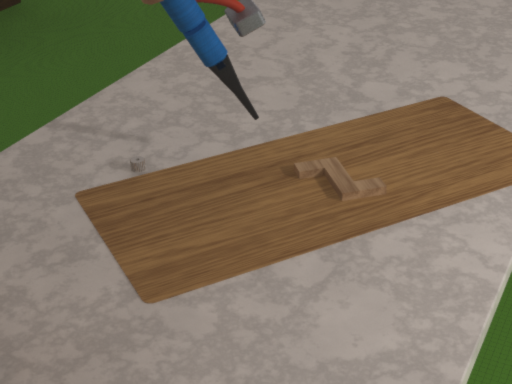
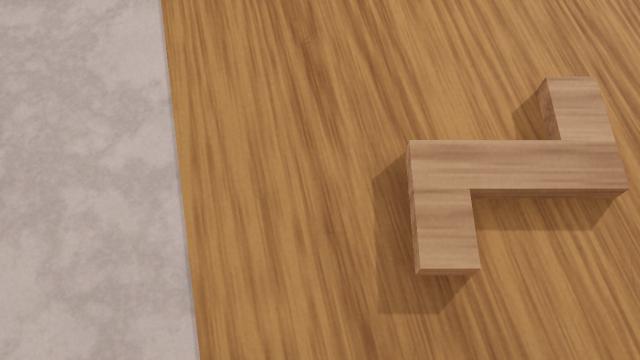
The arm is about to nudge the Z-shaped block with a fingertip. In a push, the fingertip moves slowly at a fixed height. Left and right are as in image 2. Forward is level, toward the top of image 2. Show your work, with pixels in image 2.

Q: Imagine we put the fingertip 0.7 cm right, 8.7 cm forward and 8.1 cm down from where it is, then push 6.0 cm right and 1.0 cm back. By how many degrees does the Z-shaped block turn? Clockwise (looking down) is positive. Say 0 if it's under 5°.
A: Center of mass: (511, 169)
Path: (376, 201) to (499, 218)
Looking along the push, its line passes 2.7 cm right of the center of mass.
Pushing on the right turns it counterclockwise.
Answer: -21
